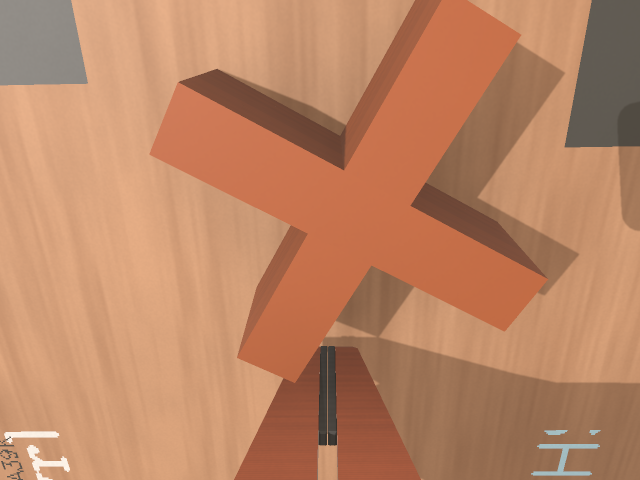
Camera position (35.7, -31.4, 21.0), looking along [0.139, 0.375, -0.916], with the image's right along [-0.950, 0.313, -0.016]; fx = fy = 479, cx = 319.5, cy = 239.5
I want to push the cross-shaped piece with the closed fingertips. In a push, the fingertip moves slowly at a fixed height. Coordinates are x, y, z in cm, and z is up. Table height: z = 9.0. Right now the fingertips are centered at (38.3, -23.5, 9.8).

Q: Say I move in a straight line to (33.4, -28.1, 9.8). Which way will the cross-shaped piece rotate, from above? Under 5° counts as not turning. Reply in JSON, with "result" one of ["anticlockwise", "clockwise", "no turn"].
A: {"result": "anticlockwise"}

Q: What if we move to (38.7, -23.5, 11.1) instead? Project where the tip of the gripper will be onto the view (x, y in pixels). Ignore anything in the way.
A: (312, 384)
